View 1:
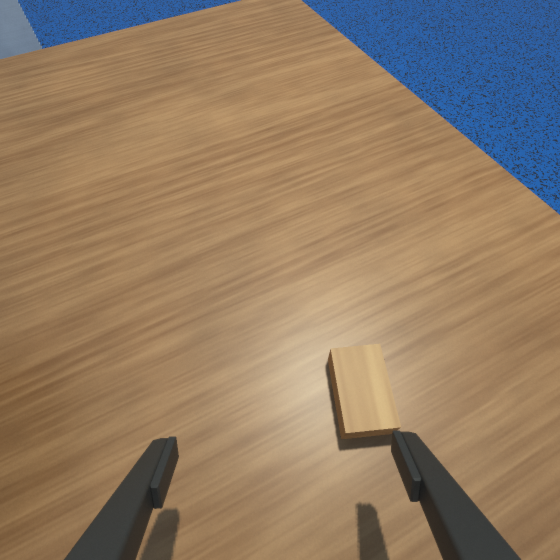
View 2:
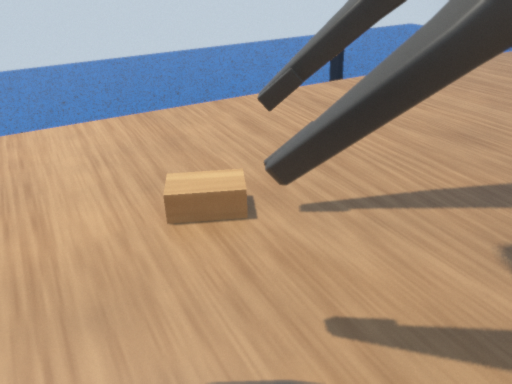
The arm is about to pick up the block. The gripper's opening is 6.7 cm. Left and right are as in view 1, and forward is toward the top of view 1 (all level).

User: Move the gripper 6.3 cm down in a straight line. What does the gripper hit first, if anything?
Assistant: The table
